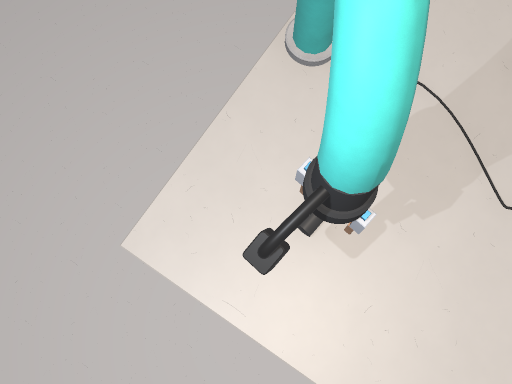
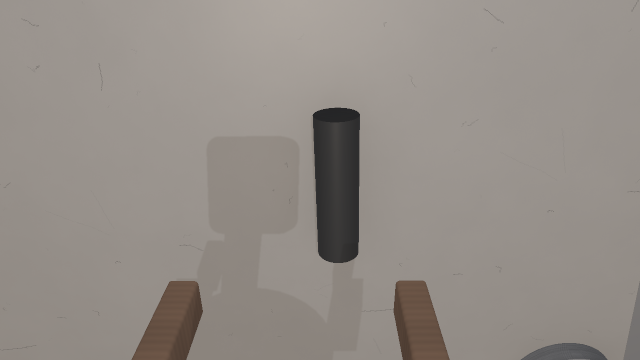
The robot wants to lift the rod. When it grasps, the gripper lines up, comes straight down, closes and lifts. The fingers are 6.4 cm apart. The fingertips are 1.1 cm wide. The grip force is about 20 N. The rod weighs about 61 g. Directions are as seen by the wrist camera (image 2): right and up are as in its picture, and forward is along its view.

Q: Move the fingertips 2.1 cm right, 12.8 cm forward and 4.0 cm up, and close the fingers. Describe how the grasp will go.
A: The fingers miss it, and close on air.

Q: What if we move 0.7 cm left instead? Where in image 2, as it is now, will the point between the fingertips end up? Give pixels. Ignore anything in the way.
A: (275, 297)

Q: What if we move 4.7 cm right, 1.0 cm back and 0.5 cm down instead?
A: (447, 321)

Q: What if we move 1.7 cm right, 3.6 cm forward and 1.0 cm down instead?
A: (342, 298)
